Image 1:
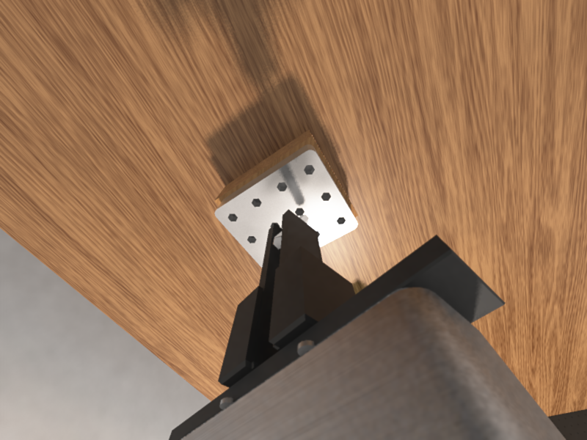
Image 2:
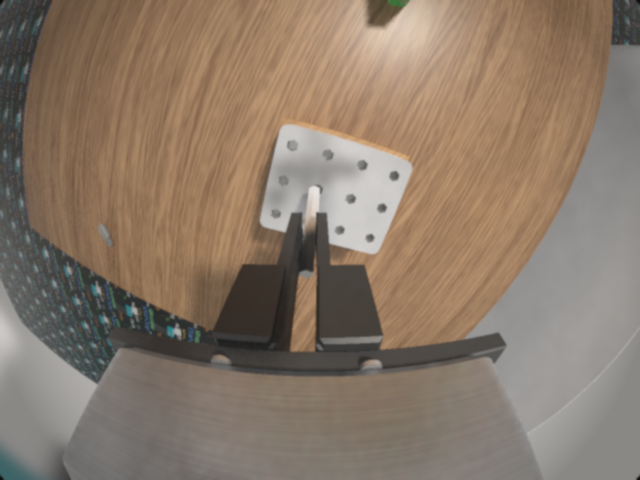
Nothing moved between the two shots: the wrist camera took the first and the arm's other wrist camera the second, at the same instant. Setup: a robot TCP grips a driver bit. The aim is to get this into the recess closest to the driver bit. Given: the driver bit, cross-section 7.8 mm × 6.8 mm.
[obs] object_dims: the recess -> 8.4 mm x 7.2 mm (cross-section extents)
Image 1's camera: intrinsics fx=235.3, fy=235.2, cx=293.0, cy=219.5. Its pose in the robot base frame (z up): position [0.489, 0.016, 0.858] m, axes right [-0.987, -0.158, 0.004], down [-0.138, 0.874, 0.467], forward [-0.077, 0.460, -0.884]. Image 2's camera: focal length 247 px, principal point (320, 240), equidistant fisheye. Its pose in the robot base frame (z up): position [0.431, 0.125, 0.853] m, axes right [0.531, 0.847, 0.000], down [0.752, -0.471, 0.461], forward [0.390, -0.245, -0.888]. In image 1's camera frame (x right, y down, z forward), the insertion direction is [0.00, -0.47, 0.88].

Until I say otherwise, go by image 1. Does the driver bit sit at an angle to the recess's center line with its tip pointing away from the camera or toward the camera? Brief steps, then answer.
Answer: Tip at (304, 219)
50 mm back along its center line: (287, 235)
If it were straight, that would be at (308, 258)
The difference has a component of 21.1 px toward the camera
At about 1.43 px/mm, that's 21.1 / 1.43 = 14.8 mm
Its rear end leans asin(14.8 / 50) = 17° that way, so its tip points away from the camera
Final answer: away

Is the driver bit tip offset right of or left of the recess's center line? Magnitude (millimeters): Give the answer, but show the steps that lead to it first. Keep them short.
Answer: Tip at (304, 219), recess at (299, 211)
Gap along the axis ≈ 11.4 mm
Pushed straight in, it lands at (303, 212)
Its miss has a component of 4.1 px right
Scale that way ≈ 1.22 px/mm
Offset = 4.1 / 1.22 = 3.4 mm
Final answer: right, 3.4 mm

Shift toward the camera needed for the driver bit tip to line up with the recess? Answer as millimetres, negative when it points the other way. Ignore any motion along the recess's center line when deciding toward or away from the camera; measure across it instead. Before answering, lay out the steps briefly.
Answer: Image 1: tip at (304, 219), recess at (299, 211)
Image 2: tip at (314, 190), recess at (317, 189)
Let g be the gap along the axis, d the offset away from image 1's camera, and s the offset to the right in image 1
s ≈ 3.4 mm
In image 1 it looks 5.7 mm out along the axis: 0.44 g + 0.9 d - 0.02 s = 5.7
In image 2 it looks 0.3 mm out along the axis: 0.27 g - 0.72 d - 0.64 s = 0.3
Solving: g = 11.4 mm, d = 0.8 mm
Final answer: +0.8

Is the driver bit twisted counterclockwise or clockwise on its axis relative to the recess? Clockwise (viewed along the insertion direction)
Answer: counterclockwise
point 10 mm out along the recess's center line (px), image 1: (300, 217)
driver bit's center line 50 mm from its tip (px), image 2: (308, 249)
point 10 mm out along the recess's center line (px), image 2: (317, 193)
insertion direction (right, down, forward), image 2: [0.00, -0.46, 0.89]
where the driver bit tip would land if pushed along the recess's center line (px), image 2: (314, 185)

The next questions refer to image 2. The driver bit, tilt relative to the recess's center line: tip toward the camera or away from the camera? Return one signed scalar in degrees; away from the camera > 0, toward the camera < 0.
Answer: -22
